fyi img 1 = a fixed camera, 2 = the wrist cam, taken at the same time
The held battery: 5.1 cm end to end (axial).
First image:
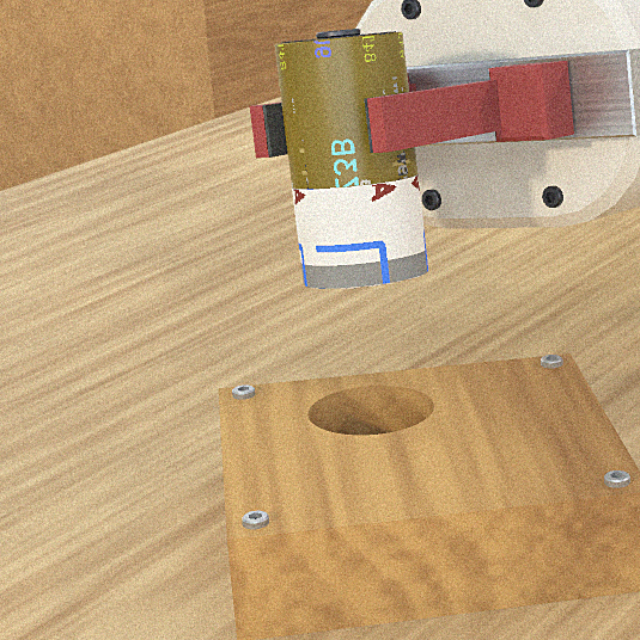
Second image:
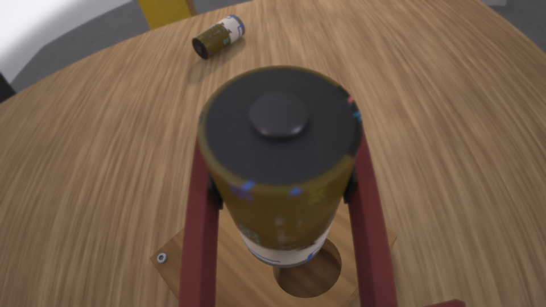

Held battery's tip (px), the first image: (366, 278)
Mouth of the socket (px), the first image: (371, 409)
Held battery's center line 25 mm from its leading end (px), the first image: (352, 159)
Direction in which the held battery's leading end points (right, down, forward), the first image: [0.09, 0.98, 0.17]
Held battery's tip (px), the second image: (284, 226)
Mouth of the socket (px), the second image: (306, 264)
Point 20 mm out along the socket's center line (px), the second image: (300, 246)
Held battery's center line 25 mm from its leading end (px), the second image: (282, 189)
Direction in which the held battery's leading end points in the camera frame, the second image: [0.05, 0.55, 0.83]
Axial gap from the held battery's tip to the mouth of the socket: 31.3 mm
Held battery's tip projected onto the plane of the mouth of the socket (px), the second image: (297, 258)
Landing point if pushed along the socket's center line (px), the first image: (375, 417)

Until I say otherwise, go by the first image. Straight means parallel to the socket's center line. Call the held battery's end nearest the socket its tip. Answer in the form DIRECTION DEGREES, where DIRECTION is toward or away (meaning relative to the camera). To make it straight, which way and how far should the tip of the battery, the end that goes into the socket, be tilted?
away 10

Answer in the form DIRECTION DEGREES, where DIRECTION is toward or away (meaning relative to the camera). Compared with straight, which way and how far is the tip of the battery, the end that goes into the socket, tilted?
toward 10

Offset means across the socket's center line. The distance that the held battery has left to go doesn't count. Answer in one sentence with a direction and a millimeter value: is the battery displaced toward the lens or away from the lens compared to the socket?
It is displaced 4.4 mm toward the lens.

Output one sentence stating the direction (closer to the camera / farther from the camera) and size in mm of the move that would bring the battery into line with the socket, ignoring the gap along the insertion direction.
Move it 4.4 mm farther from the camera.

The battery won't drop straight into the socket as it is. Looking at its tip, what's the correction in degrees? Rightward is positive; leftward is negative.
-3°

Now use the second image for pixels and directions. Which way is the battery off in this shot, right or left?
It's off to the left.

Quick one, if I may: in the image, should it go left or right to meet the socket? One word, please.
right
